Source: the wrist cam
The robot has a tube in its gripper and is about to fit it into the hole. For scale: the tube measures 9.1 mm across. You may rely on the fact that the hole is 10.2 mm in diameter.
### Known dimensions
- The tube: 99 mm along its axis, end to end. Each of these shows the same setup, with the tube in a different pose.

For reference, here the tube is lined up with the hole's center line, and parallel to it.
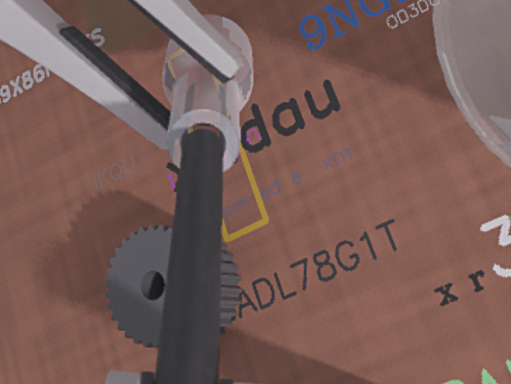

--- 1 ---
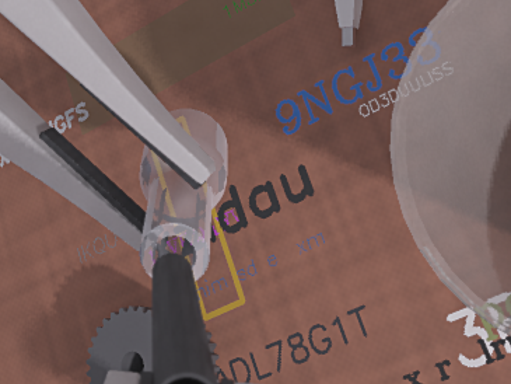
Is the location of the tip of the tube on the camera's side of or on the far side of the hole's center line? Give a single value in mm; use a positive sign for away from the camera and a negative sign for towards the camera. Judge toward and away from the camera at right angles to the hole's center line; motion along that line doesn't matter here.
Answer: -0.5
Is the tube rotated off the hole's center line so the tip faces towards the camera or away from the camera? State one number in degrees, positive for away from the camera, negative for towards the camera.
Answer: 19

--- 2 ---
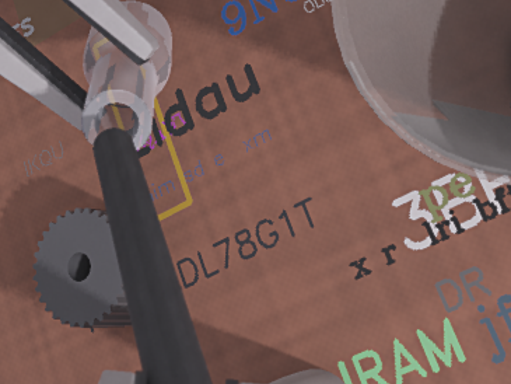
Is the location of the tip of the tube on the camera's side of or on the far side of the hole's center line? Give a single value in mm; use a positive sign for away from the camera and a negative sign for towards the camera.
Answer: 1.5

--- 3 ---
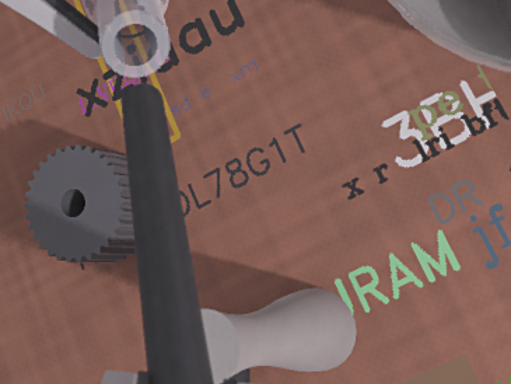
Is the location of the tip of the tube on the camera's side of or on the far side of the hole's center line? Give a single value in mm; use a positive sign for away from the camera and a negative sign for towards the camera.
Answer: 7.3
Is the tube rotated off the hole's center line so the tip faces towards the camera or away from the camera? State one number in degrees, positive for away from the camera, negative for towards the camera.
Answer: -6

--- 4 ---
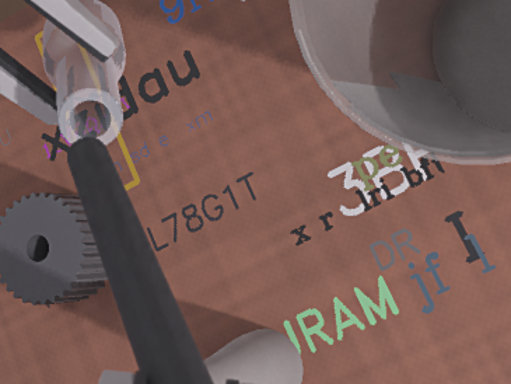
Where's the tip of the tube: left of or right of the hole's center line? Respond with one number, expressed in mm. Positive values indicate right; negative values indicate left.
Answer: -1.4
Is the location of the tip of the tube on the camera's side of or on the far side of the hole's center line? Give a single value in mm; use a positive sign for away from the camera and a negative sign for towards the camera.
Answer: -4.0
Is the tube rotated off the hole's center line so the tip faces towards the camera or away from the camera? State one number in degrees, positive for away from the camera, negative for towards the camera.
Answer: 3

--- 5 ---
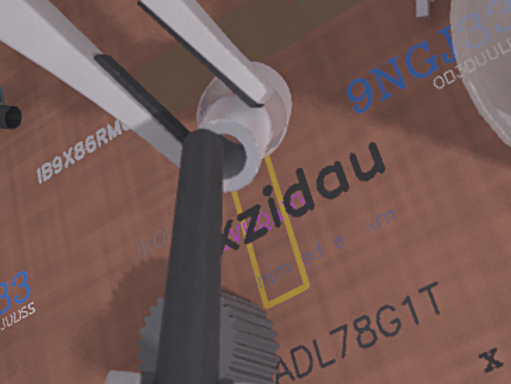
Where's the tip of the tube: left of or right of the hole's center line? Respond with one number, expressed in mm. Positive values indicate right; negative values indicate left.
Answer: -4.4
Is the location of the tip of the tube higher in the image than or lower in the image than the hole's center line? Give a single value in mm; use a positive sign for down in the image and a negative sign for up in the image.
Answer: -1.9
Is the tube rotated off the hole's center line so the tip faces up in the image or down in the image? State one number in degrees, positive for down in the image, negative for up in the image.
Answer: -9

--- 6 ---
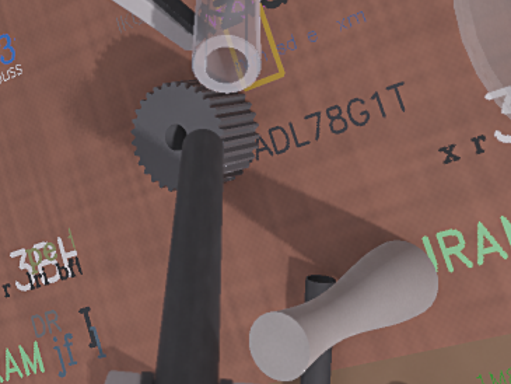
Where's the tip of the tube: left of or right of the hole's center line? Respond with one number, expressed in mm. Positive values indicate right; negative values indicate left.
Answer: -4.5
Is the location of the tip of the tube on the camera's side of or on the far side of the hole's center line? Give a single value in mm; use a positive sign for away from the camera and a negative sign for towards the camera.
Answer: 7.0
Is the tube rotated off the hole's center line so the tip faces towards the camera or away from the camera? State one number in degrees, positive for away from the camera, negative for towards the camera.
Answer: 16

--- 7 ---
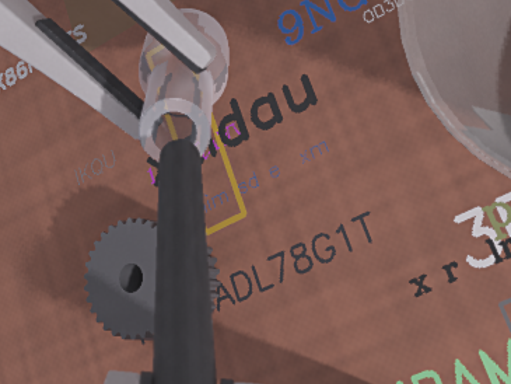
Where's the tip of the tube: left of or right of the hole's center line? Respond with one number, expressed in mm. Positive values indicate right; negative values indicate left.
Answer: 2.0
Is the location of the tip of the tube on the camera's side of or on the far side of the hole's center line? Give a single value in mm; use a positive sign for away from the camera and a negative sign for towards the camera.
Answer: 3.9
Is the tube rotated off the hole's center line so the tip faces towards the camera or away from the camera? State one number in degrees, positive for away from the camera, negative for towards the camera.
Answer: 2
